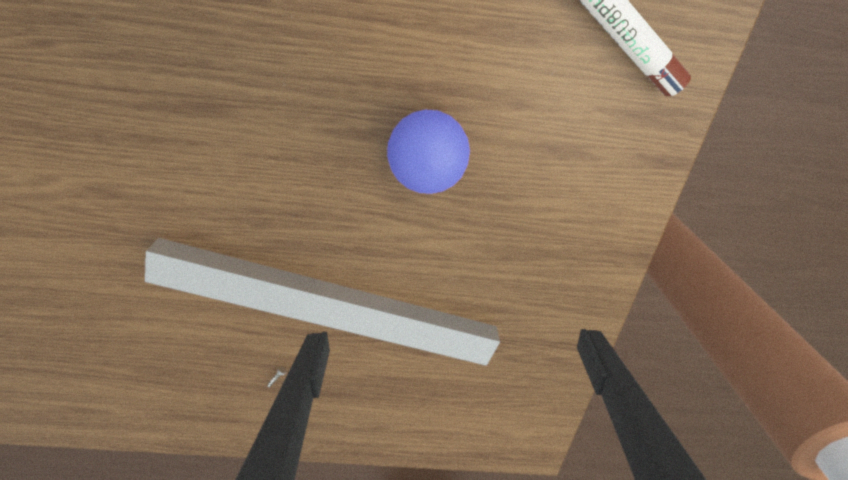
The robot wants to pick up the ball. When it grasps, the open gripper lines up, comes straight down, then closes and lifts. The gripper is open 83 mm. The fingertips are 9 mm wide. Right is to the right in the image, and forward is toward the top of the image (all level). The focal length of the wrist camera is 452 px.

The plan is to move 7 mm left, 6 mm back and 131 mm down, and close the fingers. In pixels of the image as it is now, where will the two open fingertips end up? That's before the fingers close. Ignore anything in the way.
(357, 190) and (498, 189)

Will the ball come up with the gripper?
No.

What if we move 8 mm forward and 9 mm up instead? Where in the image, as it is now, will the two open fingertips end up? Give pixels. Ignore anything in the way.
(321, 341) and (591, 338)

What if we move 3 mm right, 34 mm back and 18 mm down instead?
(353, 370) and (558, 368)
